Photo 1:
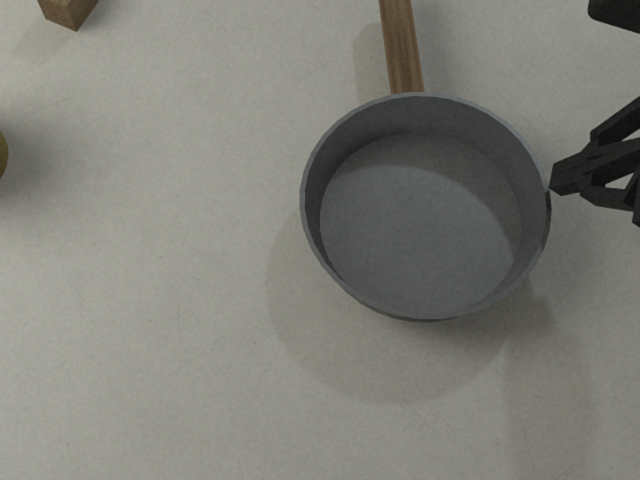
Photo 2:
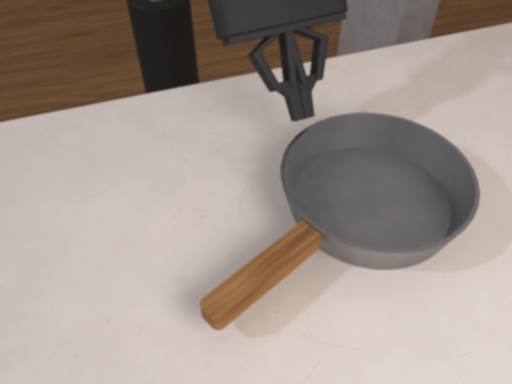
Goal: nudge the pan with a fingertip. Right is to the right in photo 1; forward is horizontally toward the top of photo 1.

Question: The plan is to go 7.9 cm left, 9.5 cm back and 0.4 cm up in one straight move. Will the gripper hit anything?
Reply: No
